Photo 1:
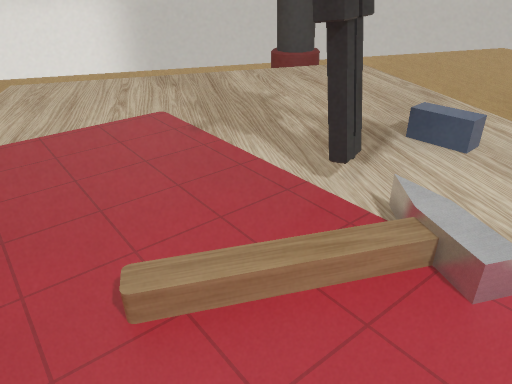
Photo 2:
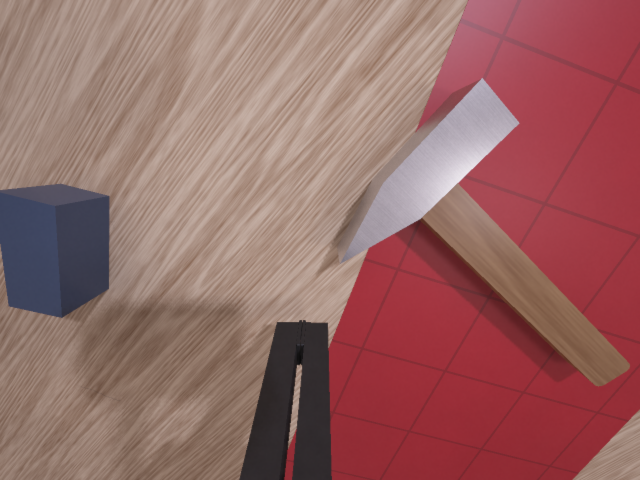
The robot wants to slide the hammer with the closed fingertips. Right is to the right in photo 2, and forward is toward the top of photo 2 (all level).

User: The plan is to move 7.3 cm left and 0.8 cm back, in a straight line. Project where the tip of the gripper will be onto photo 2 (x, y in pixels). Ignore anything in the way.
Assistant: (171, 341)

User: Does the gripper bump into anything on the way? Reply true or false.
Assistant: false
